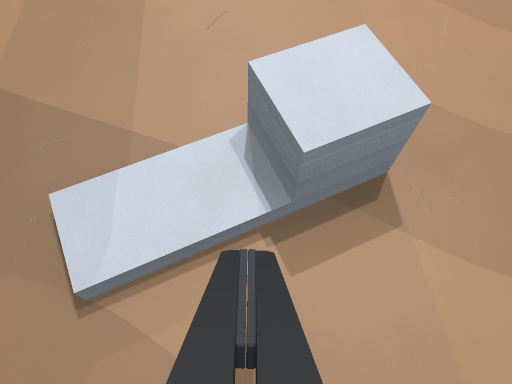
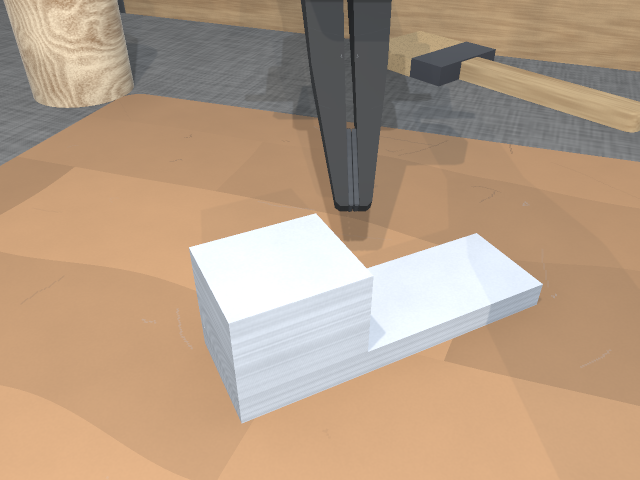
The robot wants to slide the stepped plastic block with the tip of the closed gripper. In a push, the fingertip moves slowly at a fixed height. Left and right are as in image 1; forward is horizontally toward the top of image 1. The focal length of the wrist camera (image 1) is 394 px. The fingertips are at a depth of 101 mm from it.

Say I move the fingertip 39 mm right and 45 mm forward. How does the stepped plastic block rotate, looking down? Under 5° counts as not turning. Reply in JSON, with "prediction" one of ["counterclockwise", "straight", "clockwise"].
{"prediction": "counterclockwise"}

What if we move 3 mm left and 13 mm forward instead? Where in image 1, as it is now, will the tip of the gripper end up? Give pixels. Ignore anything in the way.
[237, 213]

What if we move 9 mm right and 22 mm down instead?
[277, 281]

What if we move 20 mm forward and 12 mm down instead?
[248, 207]

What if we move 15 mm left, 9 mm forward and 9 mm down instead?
[195, 236]

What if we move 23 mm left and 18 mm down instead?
[168, 277]
